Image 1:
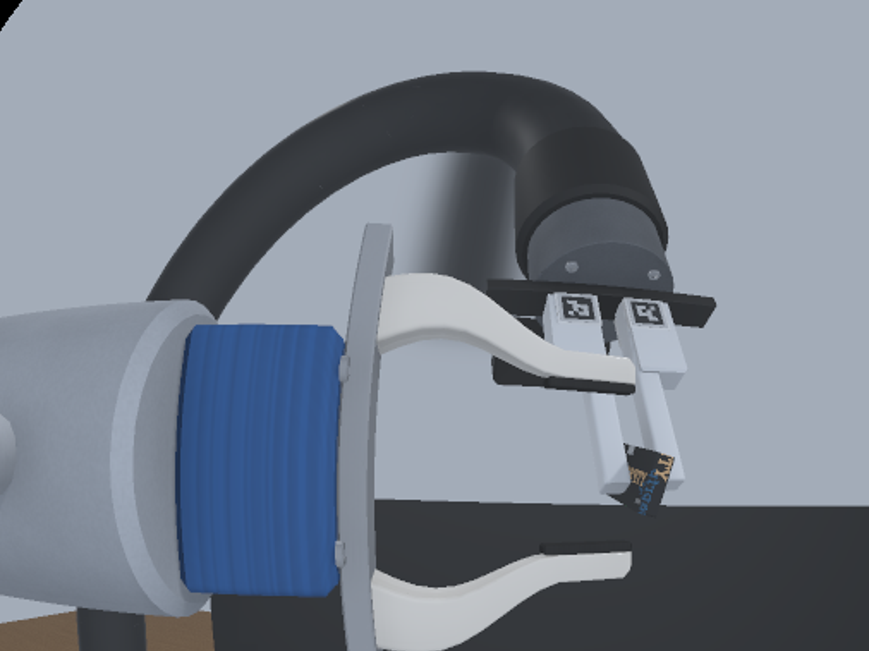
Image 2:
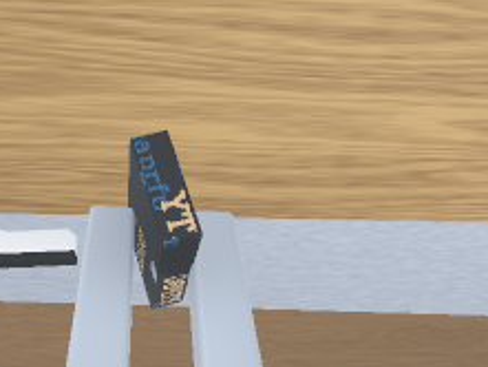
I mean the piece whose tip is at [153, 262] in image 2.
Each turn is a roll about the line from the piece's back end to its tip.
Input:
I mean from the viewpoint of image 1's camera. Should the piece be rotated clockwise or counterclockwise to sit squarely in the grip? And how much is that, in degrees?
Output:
counterclockwise, 18°
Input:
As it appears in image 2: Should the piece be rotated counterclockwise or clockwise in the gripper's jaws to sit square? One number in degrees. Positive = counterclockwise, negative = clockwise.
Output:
-18
